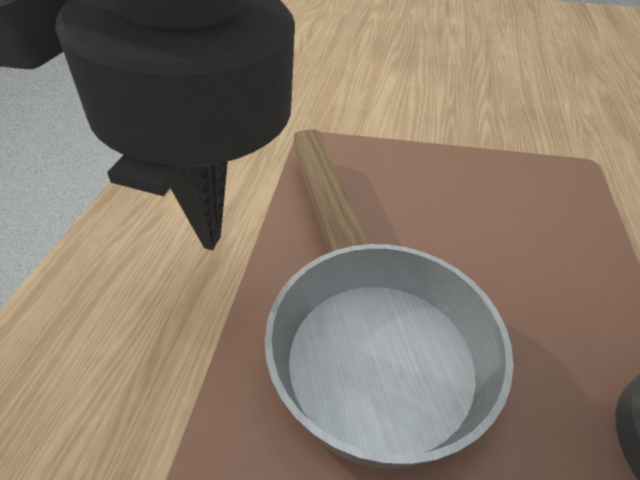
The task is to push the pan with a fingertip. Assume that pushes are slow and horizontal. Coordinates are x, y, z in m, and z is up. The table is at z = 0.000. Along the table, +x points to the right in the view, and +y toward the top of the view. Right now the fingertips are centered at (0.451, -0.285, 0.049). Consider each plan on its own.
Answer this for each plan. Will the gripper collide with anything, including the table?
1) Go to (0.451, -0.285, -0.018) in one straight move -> Yes
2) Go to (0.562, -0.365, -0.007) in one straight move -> Yes
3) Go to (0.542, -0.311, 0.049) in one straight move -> No
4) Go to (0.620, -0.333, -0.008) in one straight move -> Yes
